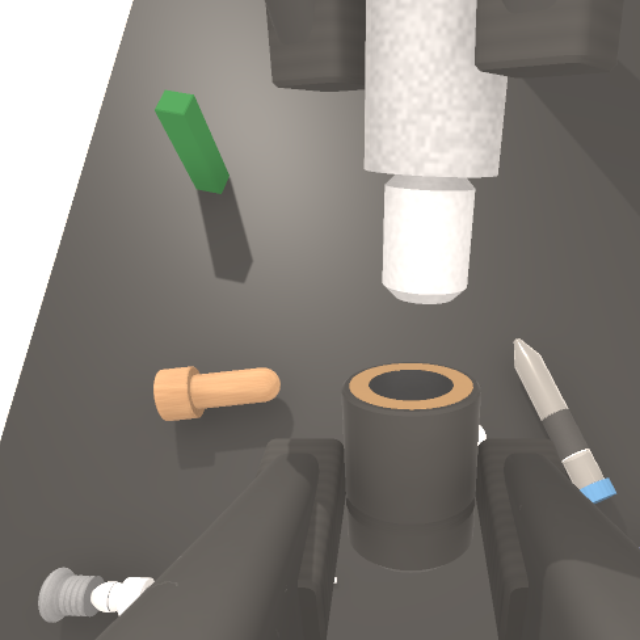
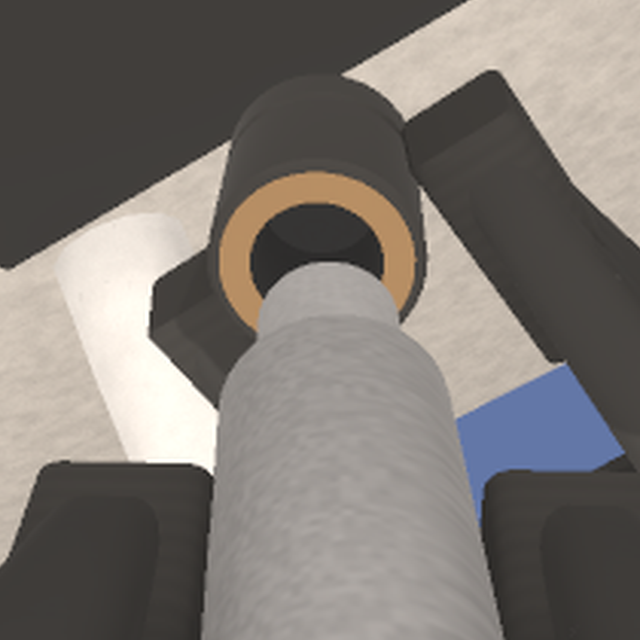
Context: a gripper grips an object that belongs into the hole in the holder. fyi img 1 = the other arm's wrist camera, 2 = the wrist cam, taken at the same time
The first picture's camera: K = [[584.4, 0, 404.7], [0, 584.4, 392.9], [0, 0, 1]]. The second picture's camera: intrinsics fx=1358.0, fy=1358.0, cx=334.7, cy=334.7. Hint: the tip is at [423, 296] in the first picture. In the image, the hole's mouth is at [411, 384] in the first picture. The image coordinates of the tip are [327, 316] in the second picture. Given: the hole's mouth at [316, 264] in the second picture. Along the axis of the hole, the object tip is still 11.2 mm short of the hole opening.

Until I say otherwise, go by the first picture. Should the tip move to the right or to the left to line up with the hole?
left
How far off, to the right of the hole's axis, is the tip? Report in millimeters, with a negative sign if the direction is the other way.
1
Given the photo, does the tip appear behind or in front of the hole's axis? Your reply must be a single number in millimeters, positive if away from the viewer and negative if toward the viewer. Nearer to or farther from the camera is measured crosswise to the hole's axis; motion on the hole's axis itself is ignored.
0
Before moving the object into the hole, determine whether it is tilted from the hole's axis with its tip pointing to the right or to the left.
left
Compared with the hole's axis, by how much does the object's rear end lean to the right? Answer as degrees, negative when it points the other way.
2
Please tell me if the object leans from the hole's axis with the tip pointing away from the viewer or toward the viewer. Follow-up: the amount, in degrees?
2 deg away
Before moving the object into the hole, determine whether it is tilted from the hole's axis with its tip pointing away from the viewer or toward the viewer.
away
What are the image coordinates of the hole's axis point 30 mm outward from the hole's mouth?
[412, 124]
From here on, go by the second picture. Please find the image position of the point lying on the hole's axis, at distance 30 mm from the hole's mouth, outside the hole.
[305, 475]
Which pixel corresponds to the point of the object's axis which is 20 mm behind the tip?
[338, 471]
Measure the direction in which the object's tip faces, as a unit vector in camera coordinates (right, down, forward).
[-0.04, -0.47, 0.88]
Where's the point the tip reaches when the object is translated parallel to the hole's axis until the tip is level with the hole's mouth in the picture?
[330, 251]
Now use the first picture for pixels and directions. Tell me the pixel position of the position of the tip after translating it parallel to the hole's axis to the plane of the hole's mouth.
[422, 383]
